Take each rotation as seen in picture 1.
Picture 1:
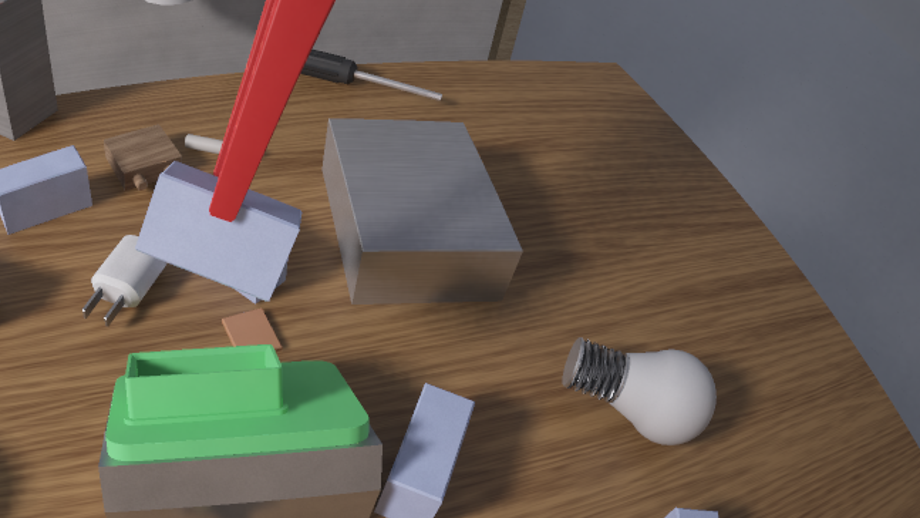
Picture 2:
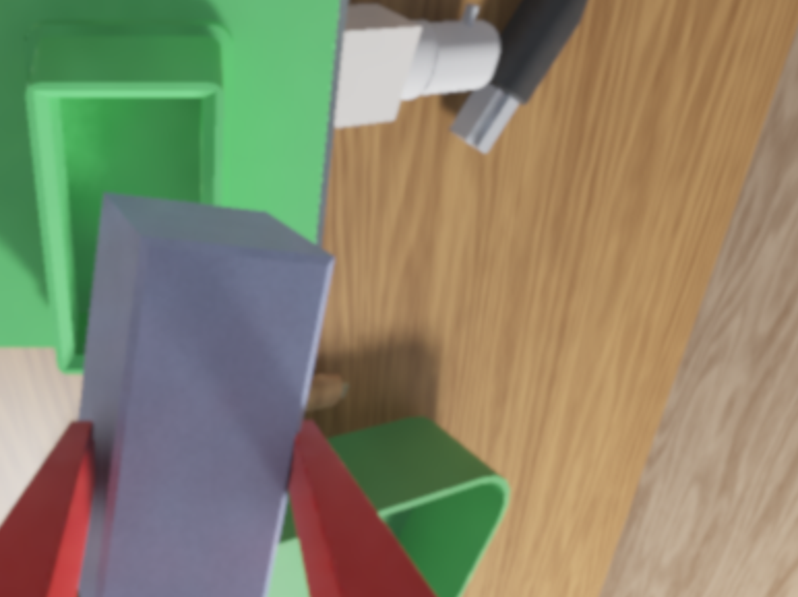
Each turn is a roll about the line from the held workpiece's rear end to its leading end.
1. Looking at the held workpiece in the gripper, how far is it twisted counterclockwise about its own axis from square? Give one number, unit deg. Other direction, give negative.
-9
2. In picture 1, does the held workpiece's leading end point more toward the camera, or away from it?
Away
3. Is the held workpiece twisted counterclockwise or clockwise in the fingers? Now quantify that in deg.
9° clockwise
